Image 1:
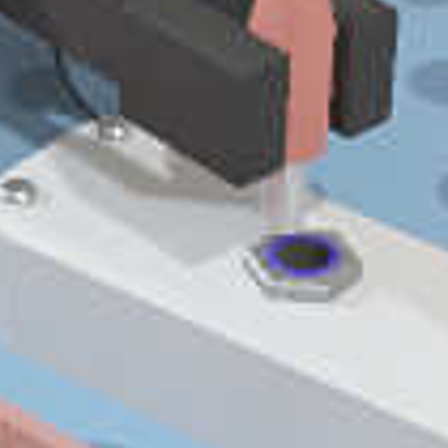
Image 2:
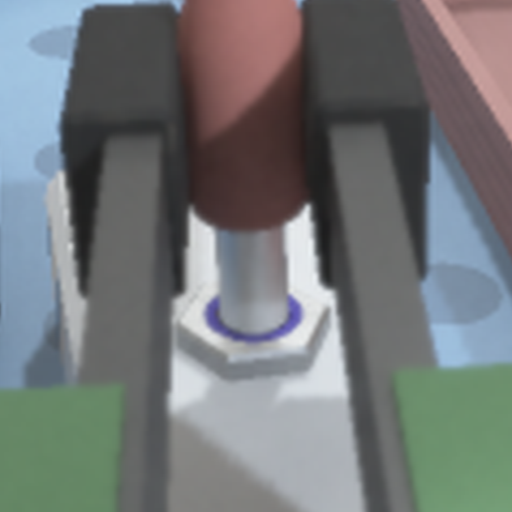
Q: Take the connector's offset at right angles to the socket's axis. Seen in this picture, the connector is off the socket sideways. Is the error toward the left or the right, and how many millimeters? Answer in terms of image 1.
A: Toward the left, 3 mm
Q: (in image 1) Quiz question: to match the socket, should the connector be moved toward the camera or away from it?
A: Toward it
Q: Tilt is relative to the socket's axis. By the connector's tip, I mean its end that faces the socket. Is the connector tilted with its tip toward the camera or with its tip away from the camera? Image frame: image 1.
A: It's tilted 2° with its tip toward the camera.
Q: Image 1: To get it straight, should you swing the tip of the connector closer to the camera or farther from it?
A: farther
